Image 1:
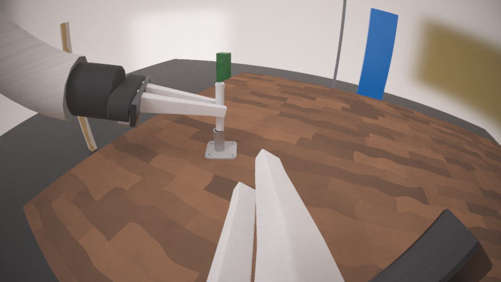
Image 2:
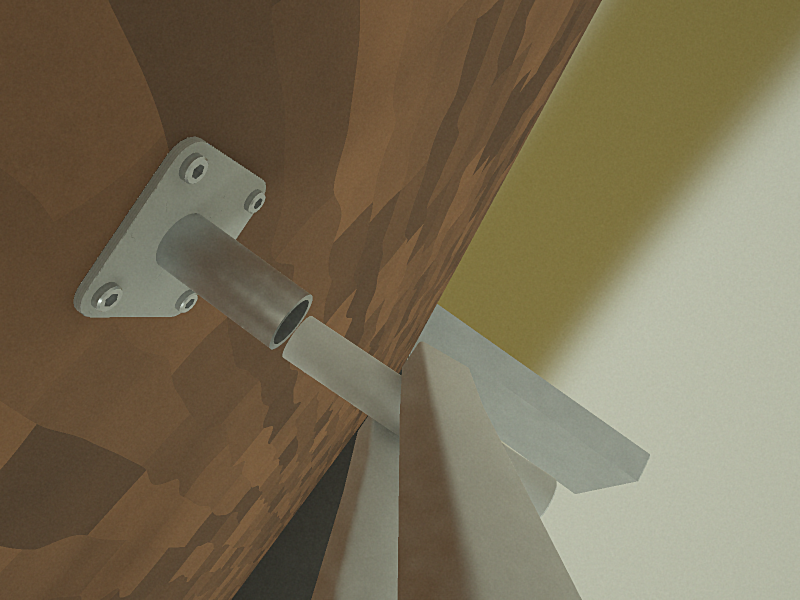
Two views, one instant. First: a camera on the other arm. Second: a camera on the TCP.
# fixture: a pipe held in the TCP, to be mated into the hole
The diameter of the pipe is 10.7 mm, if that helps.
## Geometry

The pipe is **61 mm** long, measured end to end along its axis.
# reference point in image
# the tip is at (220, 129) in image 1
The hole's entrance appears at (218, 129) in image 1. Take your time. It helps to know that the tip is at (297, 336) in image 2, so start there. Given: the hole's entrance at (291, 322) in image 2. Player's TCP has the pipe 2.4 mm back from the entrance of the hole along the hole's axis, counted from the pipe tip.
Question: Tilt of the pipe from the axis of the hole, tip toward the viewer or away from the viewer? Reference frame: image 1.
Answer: toward
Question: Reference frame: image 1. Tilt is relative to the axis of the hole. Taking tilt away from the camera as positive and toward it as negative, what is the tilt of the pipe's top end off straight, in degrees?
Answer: +2°
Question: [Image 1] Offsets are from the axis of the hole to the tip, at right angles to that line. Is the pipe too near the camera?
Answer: Yes
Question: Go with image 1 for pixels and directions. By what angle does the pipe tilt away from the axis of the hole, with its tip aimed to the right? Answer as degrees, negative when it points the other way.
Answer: -1
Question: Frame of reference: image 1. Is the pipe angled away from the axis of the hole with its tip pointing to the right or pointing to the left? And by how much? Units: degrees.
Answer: left, 1 deg
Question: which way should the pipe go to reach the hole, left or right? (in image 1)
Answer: left
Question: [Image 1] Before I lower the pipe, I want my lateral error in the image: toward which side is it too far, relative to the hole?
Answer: The right.
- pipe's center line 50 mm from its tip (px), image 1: (219, 92)
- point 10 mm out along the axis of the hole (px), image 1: (218, 123)
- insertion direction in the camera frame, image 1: [-0.04, 0.85, 0.52]
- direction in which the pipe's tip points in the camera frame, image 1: [-0.06, 0.87, 0.49]
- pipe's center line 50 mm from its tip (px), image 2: (496, 470)
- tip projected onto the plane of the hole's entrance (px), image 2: (288, 330)
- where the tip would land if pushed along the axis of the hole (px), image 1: (220, 130)
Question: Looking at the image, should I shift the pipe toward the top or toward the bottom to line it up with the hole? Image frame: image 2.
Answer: Shift it toward the top of the image.
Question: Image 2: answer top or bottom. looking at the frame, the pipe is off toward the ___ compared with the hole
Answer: bottom
